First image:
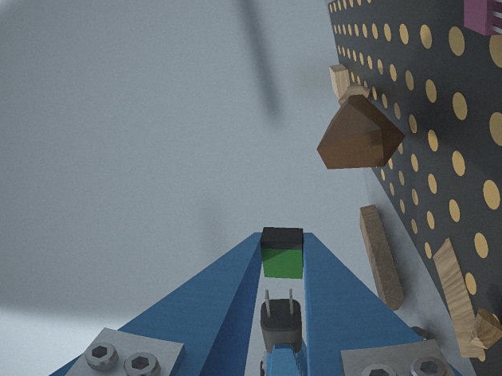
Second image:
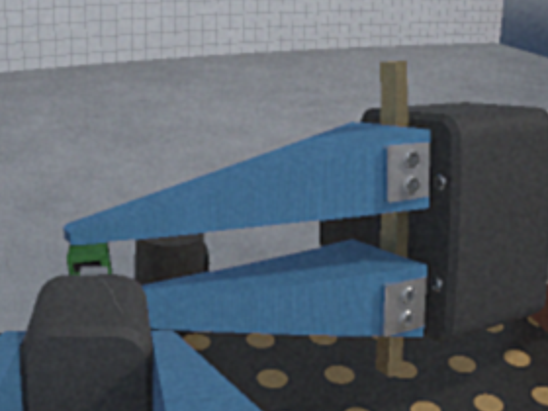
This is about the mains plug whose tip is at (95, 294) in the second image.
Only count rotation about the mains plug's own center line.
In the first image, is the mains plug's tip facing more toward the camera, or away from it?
Toward
